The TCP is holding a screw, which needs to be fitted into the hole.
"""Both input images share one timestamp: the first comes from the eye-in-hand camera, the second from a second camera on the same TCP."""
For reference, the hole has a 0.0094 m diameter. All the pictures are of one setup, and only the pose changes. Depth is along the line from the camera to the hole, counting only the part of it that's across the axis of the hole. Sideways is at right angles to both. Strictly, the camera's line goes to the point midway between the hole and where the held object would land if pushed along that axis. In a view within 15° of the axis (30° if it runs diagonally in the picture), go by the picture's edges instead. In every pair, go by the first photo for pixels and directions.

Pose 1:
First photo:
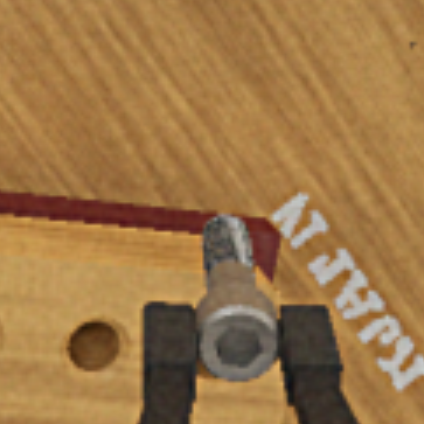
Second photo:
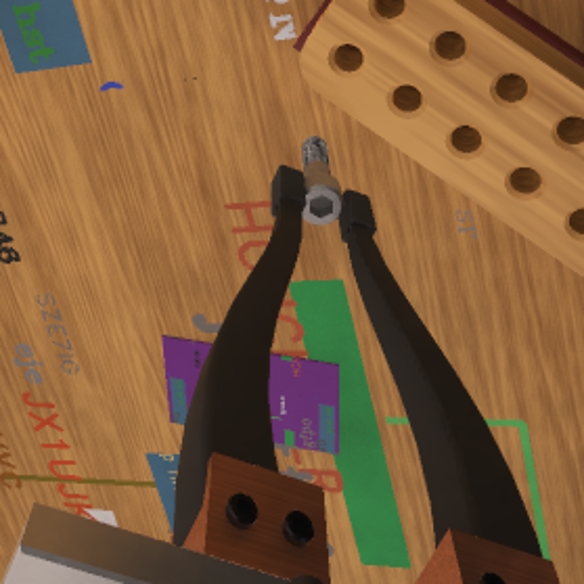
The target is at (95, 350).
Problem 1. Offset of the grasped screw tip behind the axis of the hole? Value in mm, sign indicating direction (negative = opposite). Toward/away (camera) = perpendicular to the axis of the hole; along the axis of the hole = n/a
-10
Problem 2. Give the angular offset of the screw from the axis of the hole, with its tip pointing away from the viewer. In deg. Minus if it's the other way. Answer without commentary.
0

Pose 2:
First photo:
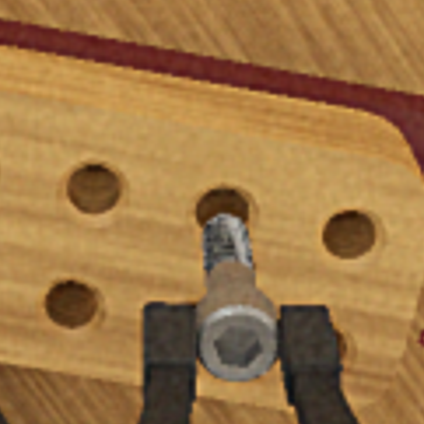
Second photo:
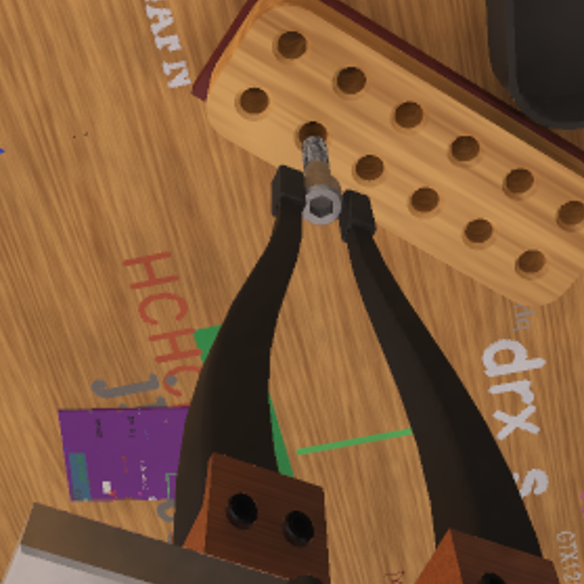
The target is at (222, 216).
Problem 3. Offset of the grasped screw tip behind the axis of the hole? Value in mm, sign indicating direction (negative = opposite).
0
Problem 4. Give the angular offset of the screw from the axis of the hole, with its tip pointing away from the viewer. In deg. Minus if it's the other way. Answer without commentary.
0

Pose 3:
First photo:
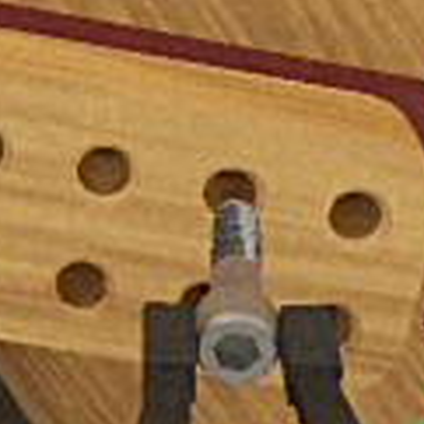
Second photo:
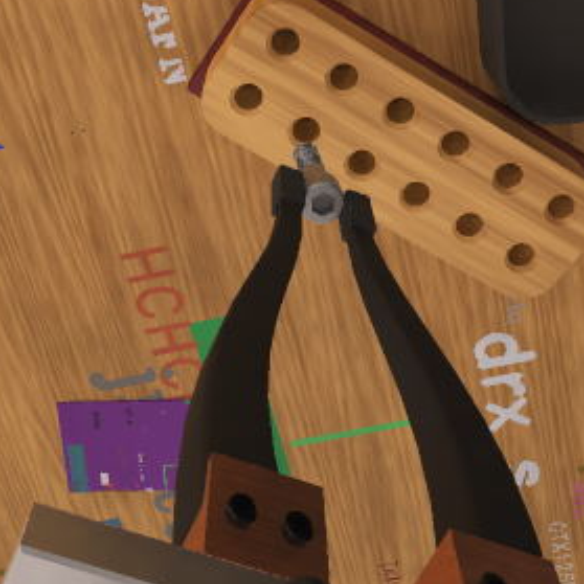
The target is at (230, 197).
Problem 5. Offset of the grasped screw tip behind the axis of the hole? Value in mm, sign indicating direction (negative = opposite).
-2
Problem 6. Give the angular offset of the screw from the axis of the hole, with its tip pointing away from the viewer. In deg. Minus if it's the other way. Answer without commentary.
-6
